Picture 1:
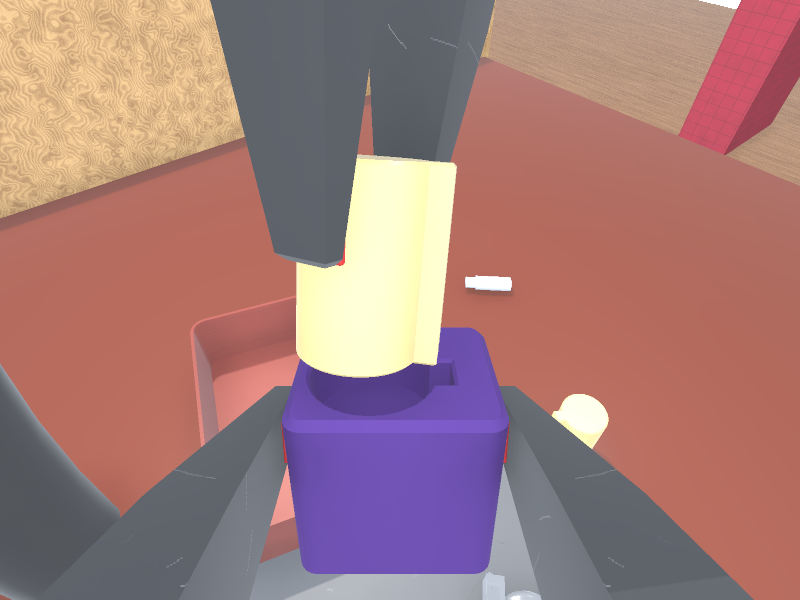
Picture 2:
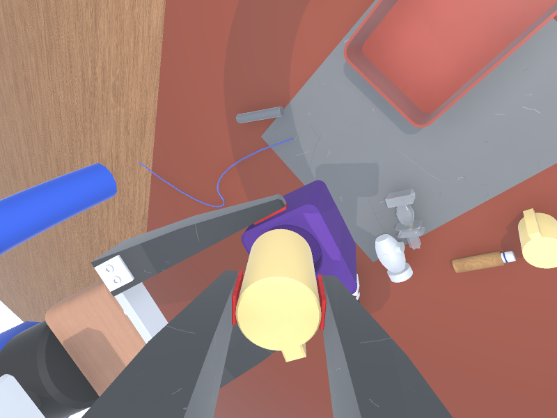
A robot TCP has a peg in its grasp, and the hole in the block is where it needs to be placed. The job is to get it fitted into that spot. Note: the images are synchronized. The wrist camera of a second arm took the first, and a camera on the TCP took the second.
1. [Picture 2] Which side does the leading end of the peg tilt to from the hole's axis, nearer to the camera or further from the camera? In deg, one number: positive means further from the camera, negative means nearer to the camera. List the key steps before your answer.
Leading end at x=280, y=257
50 mm back along its center line: x=278, y=313
If it were straight, that would be at x=256, y=313
The difference has a component of 8.4 px nearer to the camera
At about 2.08 px/mm, that's 8.4 / 2.08 = 4.0 mm
Its rear end leans asin(4.0 / 50) = 5° that way, so its leading end points further from the camera
=> 5

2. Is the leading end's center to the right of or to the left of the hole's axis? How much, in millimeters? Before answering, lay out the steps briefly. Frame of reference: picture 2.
Leading end at x=280, y=257, hole at x=288, y=256
Gap along the axis ≈ 8.1 mm
Pushed straight in, it lands at x=283, y=251
Its miss has a component of 6.7 px to the left
Scale that way ≈ 1.79 px/mm
Offset = 6.7 / 1.79 = 3.7 mm
=> left, 3.7 mm

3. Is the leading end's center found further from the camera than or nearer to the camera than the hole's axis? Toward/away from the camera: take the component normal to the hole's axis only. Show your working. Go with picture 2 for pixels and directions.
Picture 2: leading end at x=280, y=257, hole at x=288, y=256
Picture 1: leading end at x=357, y=350, hole at x=372, y=371
Let g be the gap along the axis, d the offset away from picture 2's camera, and s the offset to the right in picture 2
s ≈ -3.7 mm
In picture 2 it looks 2.4 mm out along the axis: 0.47 g + 0.88 d + 0.02 s = 2.4
In picture 1 it looks 5.8 mm out along the axis: 0.81 g - 0.46 d + 0.37 s = 5.8
Solving: g = 8.0 mm, d = -1.5 mm
=> nearer

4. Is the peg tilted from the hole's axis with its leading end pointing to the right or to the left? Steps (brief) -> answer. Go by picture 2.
Leading end at x=280, y=257
50 mm back along its center line: x=278, y=313
If it were straight, that would be at x=256, y=313
The difference has a component of 20.2 px to the right
At about 2.54 px/mm, that's 20.2 / 2.54 = 8.0 mm
Its rear end leans asin(8.0 / 50) = 9° that way, so its leading end points to the left
=> left

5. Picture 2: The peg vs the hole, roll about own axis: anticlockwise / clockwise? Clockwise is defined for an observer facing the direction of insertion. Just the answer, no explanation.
clockwise

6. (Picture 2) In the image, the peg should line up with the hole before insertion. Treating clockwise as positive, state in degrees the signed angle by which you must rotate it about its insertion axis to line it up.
-9°
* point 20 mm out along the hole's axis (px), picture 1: x=370, y=310
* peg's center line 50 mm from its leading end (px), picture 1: x=366, y=164
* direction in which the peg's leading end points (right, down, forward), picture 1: [-0.07, 0.95, 0.30]
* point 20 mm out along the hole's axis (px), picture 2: x=282, y=273
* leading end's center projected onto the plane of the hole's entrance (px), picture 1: x=358, y=374

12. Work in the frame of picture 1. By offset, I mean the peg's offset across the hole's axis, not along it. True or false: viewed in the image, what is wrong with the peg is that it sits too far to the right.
False

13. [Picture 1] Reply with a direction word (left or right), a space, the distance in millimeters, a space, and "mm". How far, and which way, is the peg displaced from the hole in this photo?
left 3.9 mm
